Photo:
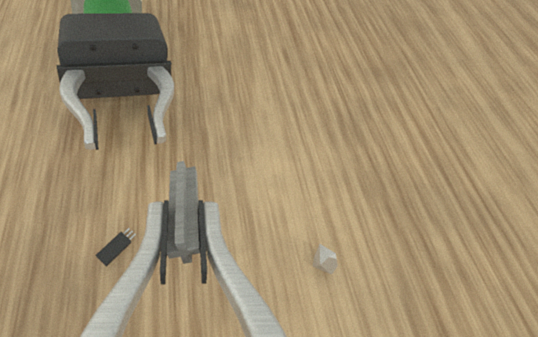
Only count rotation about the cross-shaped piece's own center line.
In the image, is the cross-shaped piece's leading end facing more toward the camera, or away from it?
away
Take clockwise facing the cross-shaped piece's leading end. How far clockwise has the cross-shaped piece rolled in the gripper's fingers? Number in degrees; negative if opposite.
14.4
